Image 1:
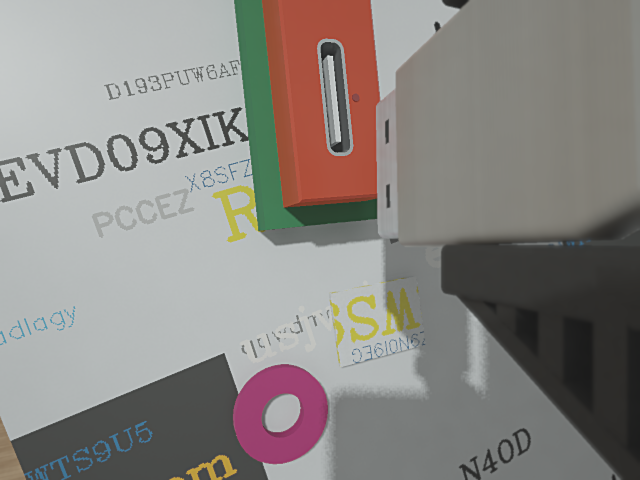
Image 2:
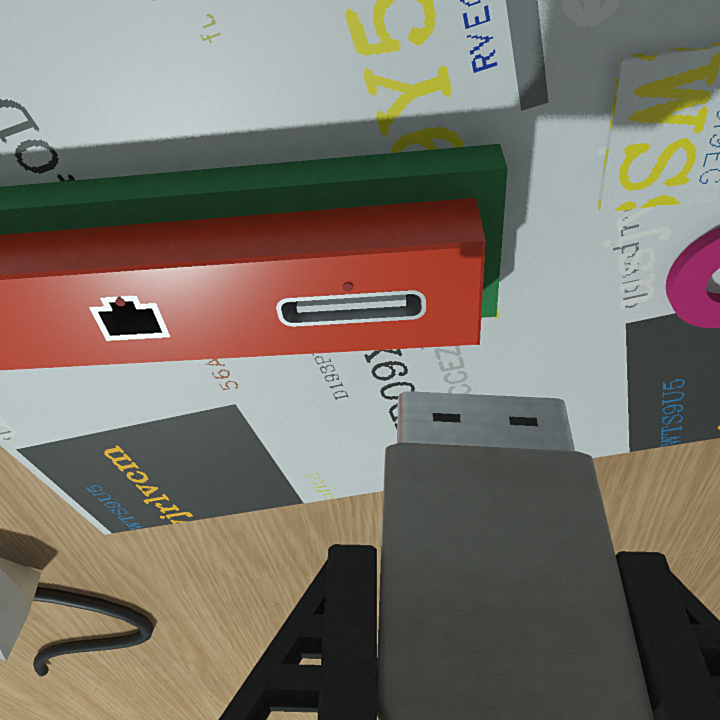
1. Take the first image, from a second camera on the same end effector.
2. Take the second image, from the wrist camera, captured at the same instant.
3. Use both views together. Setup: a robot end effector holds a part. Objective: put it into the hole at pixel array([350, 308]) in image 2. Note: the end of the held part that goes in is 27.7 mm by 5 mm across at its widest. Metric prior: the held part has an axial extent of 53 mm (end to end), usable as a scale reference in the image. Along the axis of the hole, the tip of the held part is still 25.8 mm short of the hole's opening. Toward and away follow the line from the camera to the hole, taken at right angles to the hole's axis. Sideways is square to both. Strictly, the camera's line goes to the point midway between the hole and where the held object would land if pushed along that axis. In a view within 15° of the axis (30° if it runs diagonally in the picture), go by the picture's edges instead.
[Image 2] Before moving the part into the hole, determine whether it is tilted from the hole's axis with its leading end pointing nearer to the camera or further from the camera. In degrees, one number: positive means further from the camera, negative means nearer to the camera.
-3
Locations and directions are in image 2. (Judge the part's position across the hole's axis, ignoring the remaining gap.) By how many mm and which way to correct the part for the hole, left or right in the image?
23 mm left
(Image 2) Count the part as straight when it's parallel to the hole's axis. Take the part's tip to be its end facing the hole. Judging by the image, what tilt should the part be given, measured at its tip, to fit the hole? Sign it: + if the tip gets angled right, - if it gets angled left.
-2°
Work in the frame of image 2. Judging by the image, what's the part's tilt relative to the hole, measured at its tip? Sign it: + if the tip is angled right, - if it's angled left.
2°
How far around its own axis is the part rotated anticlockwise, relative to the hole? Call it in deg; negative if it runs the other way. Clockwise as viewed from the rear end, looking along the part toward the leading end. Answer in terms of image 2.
-6
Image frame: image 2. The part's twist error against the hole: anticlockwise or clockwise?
The twist error is clockwise.
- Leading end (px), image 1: (387, 170)
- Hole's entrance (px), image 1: (335, 97)
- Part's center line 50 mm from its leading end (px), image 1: (626, 60)
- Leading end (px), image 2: (480, 403)
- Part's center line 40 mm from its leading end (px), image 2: (503, 653)
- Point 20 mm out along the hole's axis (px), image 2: (346, 380)
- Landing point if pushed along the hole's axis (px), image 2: (465, 306)
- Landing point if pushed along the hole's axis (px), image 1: (339, 186)
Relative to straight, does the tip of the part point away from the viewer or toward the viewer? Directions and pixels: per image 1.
away
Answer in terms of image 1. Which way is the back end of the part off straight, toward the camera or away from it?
Toward the camera, by 2°.
